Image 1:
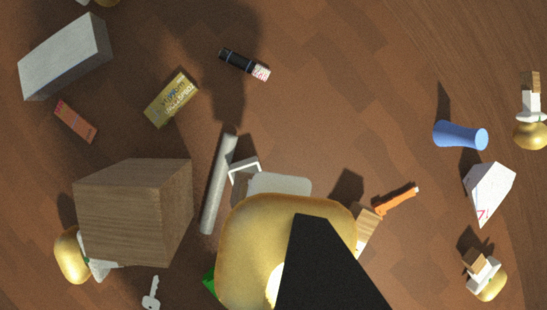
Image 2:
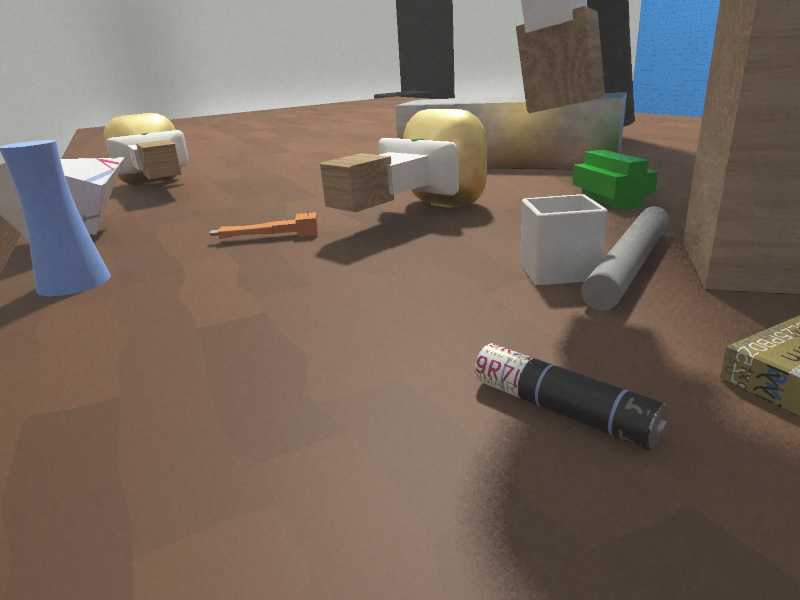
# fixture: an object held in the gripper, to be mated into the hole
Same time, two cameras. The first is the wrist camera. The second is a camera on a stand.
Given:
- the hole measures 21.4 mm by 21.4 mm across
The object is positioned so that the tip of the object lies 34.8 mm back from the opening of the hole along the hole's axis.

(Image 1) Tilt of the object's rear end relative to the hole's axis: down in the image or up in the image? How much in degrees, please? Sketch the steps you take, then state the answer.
Tip at (248, 188)
50 mm back along its center line: (267, 224)
If it were straight, that would be at (249, 218)
The difference has a component of 7.8 px down in the image
At about 1.97 px/mm, that's 7.8 / 1.97 = 4.0 mm
Its rear end leans asin(4.0 / 50) = 5° that way, so its tip points up in the image
Final answer: Down, 5 degrees
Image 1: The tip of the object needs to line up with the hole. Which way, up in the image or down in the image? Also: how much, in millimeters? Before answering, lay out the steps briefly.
Tip at (248, 188), hole at (247, 181)
Gap along the axis ≈ 34.8 mm
Pushed straight in, it lands at (248, 175)
Its miss has a component of 5.5 px up in the image
Scale that way ≈ 1.27 px/mm
Offset = 5.5 / 1.27 = 4.3 mm
Final answer: Down, 4.3 mm
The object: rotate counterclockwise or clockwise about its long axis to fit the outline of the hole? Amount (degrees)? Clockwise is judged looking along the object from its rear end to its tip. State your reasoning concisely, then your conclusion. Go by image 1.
Across its tip, its midline runs from (233, 186) to (263, 190)
Matched to the hole, that would run from (233, 193) to (263, 182)
So it's rolled about 30° clockwise
Final answer: Counterclockwise, 30 degrees
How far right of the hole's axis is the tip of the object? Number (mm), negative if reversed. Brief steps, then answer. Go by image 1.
Tip at (248, 188), hole at (247, 181)
Gap along the axis ≈ 34.8 mm
Pushed straight in, it lands at (248, 175)
Its miss has a component of 0.6 px right
Scale that way ≈ 1.31 px/mm
Offset = 0.6 / 1.31 = 0.5 mm
Final answer: 0.5
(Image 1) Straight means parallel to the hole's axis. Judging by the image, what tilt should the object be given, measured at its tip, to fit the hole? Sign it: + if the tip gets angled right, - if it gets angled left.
10°
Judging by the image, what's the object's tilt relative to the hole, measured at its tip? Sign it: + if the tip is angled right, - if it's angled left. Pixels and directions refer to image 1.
-10°
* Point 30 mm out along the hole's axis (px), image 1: (248, 192)
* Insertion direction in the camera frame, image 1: [-0.09, -0.16, 0.98]
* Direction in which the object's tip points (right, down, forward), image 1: [-0.26, -0.23, 0.94]
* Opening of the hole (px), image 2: (562, 203)
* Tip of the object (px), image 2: (566, 105)
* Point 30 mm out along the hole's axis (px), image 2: (567, 118)
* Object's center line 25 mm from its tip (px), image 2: (557, 24)
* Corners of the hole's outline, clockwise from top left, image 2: (526, 199), (581, 195), (602, 209), (541, 213)
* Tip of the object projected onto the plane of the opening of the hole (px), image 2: (561, 207)
